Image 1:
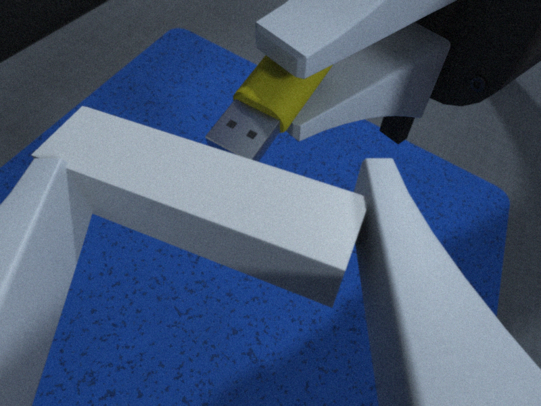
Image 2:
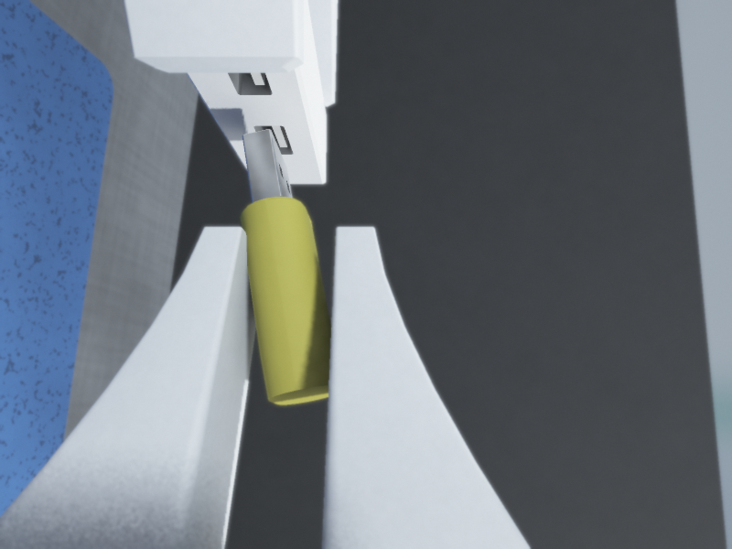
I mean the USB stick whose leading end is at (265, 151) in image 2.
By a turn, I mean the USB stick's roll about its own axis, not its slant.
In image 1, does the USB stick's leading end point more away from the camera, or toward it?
Toward

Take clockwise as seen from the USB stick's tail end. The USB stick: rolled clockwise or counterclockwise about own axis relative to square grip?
Counterclockwise
